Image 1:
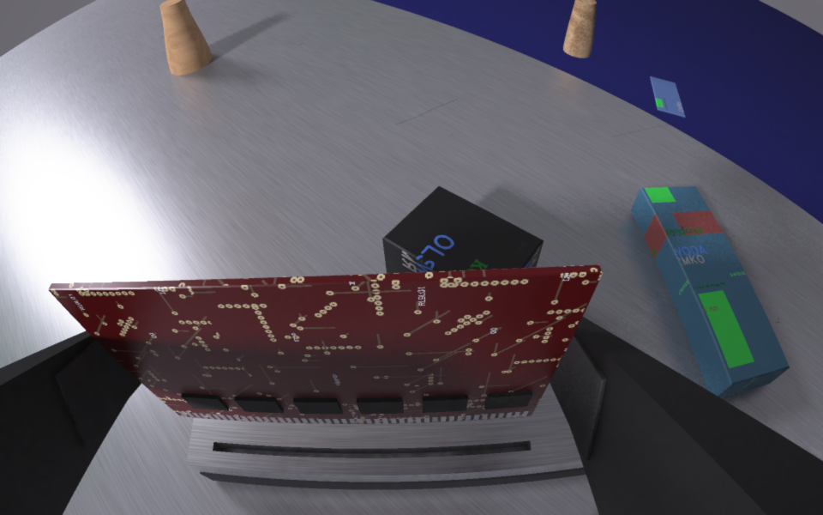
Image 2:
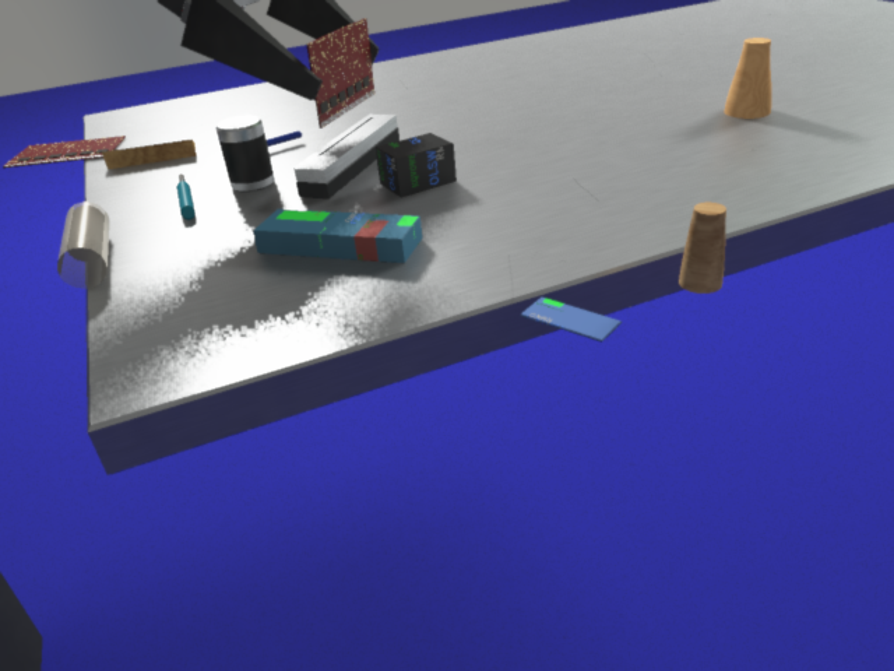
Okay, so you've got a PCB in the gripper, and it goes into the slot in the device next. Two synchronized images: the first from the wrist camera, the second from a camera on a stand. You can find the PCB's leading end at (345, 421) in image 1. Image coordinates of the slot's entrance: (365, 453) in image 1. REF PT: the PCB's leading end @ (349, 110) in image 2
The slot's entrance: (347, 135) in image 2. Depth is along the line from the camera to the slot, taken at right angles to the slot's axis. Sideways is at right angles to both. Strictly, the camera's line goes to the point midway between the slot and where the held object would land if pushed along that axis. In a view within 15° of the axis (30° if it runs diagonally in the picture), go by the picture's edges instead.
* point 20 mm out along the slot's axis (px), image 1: (355, 433)
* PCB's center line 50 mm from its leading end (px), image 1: (295, 313)
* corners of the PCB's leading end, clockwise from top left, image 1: (188, 411), (521, 410), (522, 416), (187, 417)
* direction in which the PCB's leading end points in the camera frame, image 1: [0.04, 0.64, 0.77]
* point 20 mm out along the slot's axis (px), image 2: (343, 110)
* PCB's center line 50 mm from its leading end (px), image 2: (340, 42)
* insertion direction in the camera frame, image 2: [0.08, 0.83, 0.55]
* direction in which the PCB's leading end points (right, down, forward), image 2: [0.06, 0.83, 0.55]
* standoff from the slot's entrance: 18.9 mm
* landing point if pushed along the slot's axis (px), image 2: (352, 134)
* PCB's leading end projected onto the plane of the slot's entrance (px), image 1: (356, 441)
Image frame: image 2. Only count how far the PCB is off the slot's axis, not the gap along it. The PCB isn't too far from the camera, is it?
Yes, it is.
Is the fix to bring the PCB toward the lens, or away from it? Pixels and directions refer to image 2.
Toward the lens, 0.7 mm.
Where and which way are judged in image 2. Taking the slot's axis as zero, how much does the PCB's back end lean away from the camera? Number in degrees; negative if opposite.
0
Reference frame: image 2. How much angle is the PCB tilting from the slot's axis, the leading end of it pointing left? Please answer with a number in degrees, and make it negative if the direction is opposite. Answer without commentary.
+1
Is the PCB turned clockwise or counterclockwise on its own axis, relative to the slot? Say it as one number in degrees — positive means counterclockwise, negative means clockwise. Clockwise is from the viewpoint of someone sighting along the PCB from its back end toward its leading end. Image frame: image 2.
0
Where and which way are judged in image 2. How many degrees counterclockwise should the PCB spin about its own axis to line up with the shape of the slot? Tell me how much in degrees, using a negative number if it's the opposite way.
0
